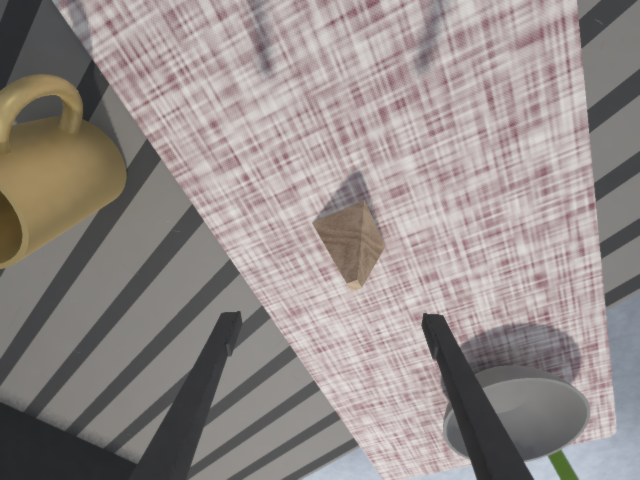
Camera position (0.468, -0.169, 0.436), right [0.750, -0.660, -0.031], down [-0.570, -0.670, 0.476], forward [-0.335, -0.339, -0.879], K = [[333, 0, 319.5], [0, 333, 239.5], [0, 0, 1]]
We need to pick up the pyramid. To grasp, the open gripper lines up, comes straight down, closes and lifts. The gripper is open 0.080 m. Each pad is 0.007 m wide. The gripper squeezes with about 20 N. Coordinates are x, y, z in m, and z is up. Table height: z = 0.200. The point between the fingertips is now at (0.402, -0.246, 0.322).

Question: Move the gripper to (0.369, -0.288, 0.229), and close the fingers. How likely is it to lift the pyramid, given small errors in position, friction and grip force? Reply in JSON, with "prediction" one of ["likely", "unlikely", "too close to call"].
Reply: {"prediction": "unlikely"}
